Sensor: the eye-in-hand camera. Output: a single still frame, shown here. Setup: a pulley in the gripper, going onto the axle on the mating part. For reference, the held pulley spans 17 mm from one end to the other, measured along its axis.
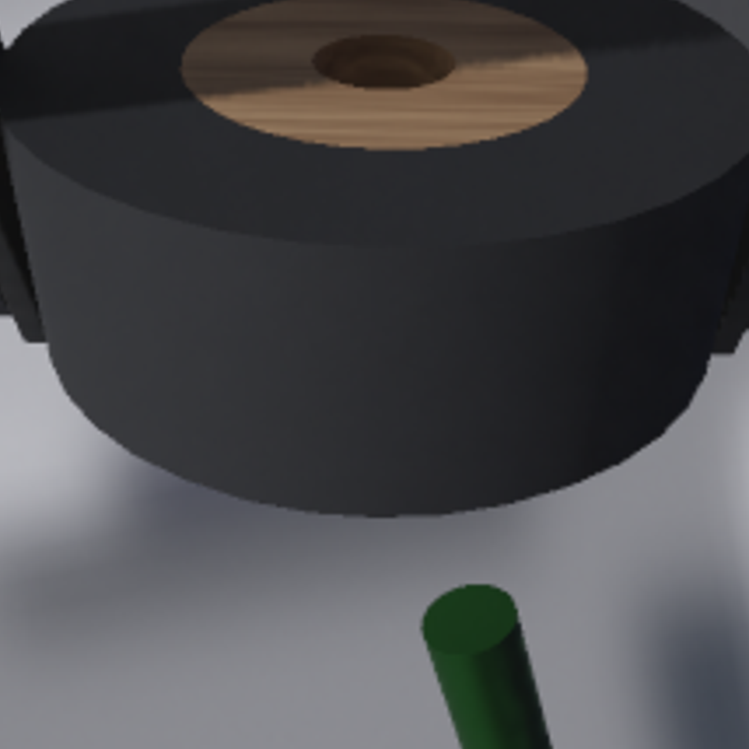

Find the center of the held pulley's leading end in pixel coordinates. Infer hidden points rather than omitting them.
(379,315)
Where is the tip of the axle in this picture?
(468,618)
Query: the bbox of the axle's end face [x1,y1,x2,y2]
[421, 584, 517, 655]
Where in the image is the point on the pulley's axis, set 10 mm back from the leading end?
(382,175)
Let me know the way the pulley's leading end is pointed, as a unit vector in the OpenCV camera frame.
[-0.02, 0.69, 0.72]
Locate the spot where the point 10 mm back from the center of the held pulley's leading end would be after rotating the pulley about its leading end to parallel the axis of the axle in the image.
(339,180)
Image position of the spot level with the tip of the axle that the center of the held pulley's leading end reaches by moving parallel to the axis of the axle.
(464,600)
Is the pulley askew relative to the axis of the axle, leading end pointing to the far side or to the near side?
far side
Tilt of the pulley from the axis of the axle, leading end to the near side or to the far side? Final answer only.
far side
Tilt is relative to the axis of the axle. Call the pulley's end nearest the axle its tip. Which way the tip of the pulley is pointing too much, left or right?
It points too much to the left.
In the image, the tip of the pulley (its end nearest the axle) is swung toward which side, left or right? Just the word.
left
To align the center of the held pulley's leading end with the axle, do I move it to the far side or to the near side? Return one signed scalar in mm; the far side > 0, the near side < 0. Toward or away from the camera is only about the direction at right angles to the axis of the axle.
-2.3
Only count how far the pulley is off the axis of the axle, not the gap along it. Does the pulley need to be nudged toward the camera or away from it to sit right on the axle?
Toward it
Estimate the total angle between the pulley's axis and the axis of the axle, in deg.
16
